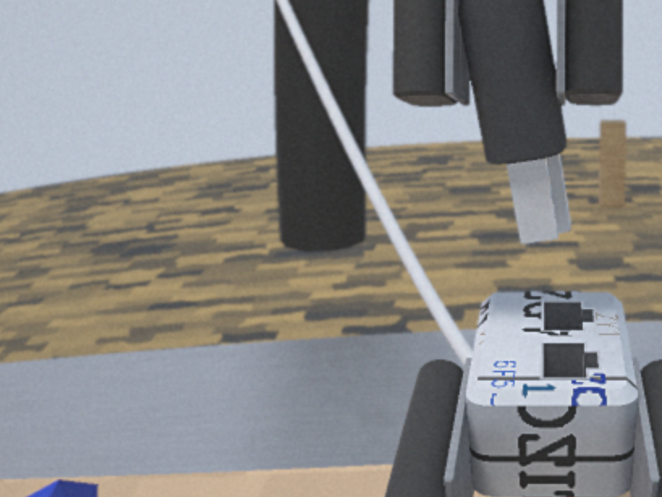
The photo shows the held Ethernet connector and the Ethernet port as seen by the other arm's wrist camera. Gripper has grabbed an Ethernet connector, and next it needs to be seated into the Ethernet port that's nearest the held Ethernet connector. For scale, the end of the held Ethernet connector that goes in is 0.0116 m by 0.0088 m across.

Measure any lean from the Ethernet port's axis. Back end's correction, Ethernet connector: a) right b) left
a
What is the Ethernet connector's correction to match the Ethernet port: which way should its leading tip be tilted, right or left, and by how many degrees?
Left, 9 degrees
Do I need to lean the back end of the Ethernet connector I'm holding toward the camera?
Yes.
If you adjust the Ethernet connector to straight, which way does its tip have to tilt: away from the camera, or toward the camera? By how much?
Away from the camera, 2 degrees
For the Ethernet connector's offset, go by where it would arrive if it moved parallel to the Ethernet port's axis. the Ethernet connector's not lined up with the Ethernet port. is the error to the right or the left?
to the left
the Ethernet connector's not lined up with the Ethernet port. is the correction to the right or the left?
to the right
